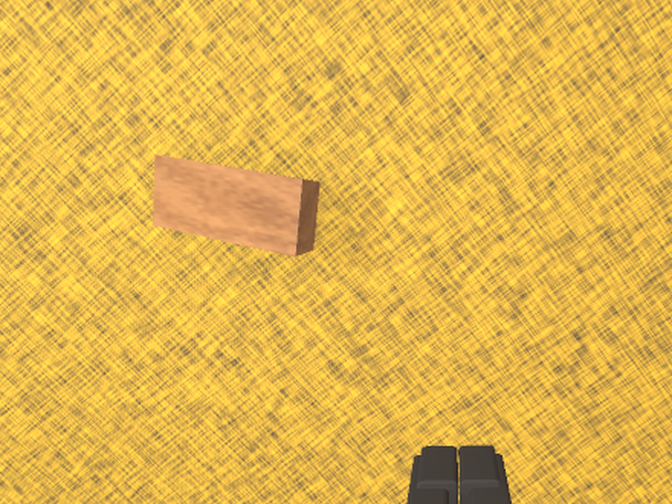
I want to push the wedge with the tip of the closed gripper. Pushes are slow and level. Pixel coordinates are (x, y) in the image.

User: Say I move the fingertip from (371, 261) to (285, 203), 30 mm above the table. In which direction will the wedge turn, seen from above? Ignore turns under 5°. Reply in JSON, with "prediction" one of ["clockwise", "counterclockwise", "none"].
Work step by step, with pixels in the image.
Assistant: In the image, it goes mostly left.
The center of mass is at (251, 207). Projected to the push's height, it's at (239, 207).
The push's line passes above the center of mass.
Pushing left, above the center of mass, turns it counterclockwise.
Answer: {"prediction": "counterclockwise"}
